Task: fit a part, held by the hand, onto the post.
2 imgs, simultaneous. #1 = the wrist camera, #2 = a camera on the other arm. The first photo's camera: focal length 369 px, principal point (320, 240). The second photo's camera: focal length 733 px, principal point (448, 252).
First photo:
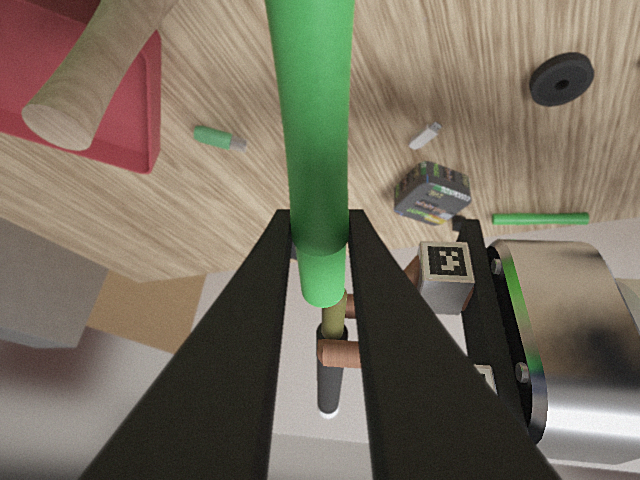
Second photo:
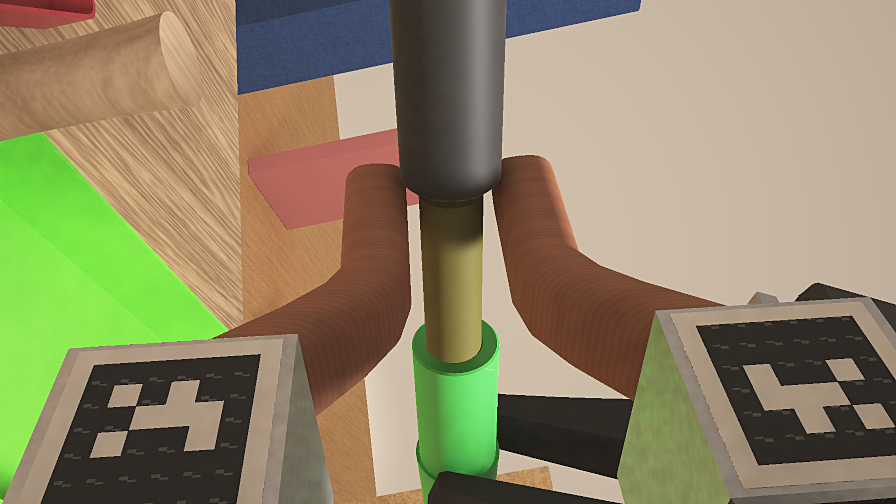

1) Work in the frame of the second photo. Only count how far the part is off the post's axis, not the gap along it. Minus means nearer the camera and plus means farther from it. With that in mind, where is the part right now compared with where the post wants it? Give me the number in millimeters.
+3.4 mm
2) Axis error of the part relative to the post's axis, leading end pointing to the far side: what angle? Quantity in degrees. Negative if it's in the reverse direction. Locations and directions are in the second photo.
-2
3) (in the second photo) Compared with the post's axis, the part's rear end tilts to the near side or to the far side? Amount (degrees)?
Far side, 2°
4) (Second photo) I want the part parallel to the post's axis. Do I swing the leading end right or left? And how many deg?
0°
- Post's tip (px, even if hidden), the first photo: (334, 291)
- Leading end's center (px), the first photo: (322, 289)
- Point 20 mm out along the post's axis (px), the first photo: (337, 249)
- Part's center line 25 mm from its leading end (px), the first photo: (320, 233)
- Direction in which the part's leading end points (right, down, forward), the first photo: [0.03, 0.63, 0.78]
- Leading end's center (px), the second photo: (455, 341)
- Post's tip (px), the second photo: (453, 352)
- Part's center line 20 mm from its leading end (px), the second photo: (457, 430)
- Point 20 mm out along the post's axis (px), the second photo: (455, 445)
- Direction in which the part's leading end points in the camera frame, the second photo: [-0.02, -0.78, -0.62]
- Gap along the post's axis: 1.4 mm
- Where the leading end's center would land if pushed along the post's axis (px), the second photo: (455, 334)
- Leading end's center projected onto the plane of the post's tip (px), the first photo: (322, 291)
